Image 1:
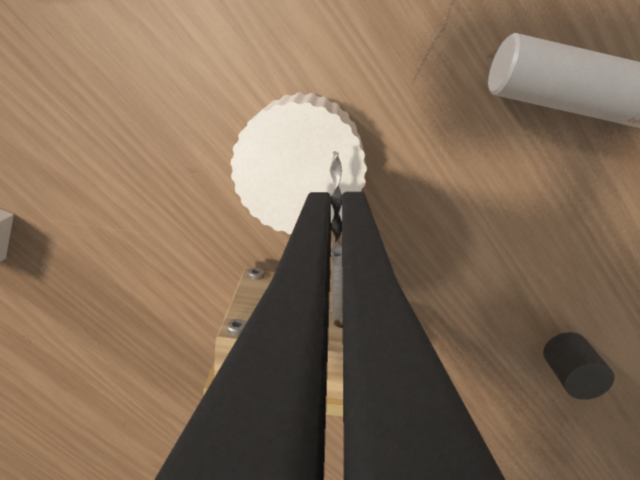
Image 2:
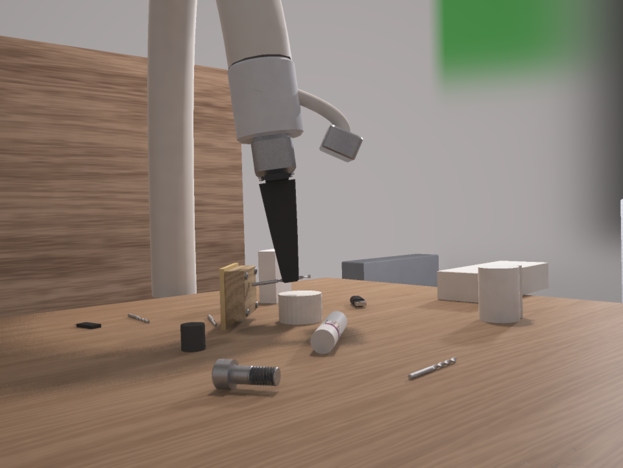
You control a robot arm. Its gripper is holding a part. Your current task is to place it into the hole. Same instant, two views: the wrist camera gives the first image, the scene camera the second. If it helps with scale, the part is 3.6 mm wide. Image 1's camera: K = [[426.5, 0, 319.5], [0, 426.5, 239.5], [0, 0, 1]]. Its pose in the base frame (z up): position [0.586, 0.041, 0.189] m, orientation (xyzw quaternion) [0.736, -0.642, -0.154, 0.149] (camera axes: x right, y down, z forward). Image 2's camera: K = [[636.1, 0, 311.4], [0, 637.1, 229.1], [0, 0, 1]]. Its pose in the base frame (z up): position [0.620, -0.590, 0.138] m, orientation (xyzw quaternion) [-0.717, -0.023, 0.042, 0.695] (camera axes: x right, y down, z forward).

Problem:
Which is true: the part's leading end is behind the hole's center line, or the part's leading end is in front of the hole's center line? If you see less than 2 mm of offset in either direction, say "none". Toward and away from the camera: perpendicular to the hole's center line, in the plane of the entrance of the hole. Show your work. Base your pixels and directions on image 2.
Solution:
Image 2: leading end at (251, 284), hole at (248, 285)
Image 1: leading end at (337, 316), hole at (340, 323)
Let g be the gap along the axis, d the offset away from image 2's camera, and s the offset downward in image 2
s ≈ -0.2 mm
In image 2 it looks 2.9 mm out along the axis: 0.98 g + 0.19 d = 2.9
In image 1 it looks -1.4 mm across the axis (right is positive): -1.0 d = -1.4
Solving: g = 2.7 mm, d = 1.4 mm
Answer: none
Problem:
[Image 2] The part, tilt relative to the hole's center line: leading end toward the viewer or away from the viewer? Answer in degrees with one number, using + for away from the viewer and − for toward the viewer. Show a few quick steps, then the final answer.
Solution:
If it were straight, the part would be seen about 79° from end-on
It's seen about 87° from end-on
Its back end leans 87 - 79 = 8° away from the viewer, so its leading end points toward the viewer
Answer: -8
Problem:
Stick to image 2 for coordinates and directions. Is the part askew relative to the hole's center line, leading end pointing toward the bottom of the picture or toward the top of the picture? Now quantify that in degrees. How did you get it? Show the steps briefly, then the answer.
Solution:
Leading end at (251, 284)
50 mm back along its center line: (301, 277)
If it were straight, that would be at (302, 283)
The difference has a component of 6.4 px toward the top of the picture
At about 1.02 px/mm, that's 6.4 / 1.02 = 6.3 mm
Its back end leans asin(6.3 / 50) = 7° that way, so its leading end points toward the bottom of the picture
Answer: 7 degrees down
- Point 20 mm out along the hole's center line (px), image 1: (349, 273)
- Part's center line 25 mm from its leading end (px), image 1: (336, 255)
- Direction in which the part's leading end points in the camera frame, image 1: [0.03, 0.86, 0.51]
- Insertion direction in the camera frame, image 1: [-0.13, 0.90, 0.42]
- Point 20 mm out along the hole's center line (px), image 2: (268, 284)
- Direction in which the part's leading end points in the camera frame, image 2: [-0.99, 0.14, -0.06]
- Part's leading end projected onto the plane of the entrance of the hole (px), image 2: (249, 284)
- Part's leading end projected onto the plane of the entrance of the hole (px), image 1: (336, 323)
